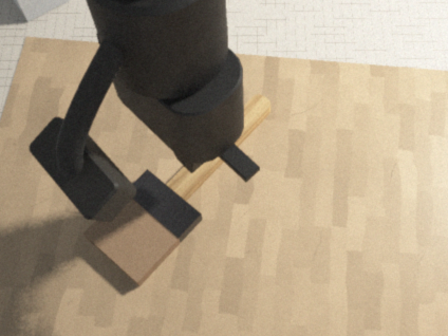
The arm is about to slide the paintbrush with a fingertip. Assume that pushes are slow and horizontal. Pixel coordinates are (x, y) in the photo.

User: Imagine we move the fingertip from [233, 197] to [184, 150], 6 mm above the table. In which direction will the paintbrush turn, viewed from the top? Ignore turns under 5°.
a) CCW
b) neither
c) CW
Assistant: a
